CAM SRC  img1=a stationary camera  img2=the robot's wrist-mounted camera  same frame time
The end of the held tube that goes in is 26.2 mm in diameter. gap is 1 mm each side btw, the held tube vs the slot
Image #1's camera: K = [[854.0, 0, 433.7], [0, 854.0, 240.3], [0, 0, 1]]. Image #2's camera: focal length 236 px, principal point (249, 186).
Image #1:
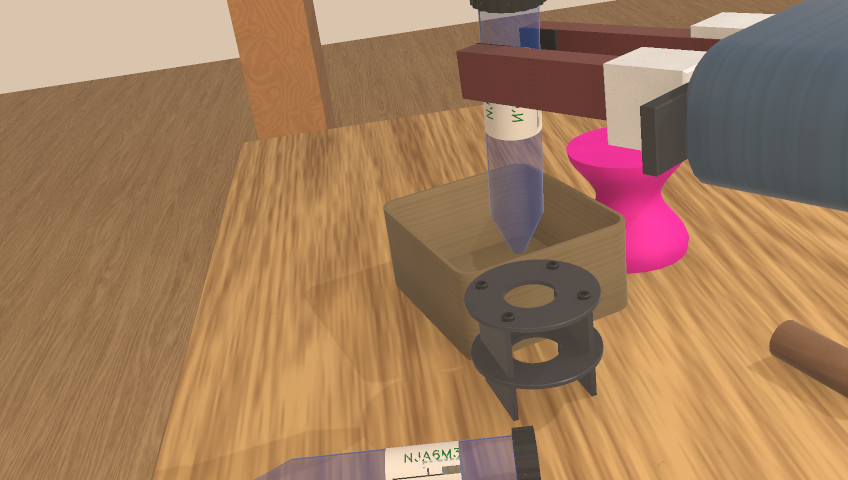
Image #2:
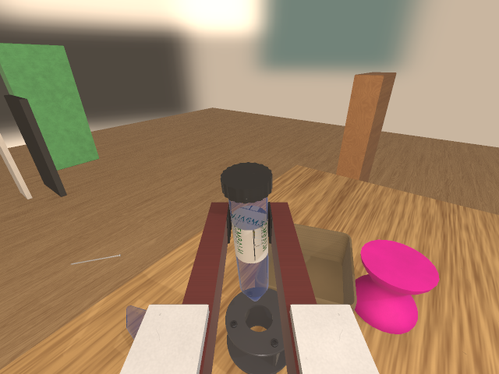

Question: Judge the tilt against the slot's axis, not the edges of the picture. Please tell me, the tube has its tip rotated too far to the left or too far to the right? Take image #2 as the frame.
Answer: Too far to the right.
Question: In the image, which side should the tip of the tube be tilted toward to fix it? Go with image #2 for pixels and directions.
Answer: Left
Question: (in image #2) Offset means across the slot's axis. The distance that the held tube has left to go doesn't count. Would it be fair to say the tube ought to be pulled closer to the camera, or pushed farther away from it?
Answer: pulled
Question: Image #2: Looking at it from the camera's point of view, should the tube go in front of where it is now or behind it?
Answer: front
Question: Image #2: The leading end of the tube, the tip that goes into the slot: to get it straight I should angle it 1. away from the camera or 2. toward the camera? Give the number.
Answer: 2
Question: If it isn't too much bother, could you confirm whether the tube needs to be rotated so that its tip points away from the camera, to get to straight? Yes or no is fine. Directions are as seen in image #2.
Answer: No
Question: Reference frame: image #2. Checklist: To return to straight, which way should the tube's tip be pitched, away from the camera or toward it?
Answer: The tip should be pitched 6.6° toward the camera.
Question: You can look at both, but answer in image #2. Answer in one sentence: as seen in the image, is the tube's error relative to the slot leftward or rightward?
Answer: Its error is leftward.
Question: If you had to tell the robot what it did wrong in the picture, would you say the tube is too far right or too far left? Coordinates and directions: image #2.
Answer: I'd say it's too far left.
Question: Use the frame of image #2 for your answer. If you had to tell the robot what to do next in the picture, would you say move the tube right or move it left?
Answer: I'd say move it right.
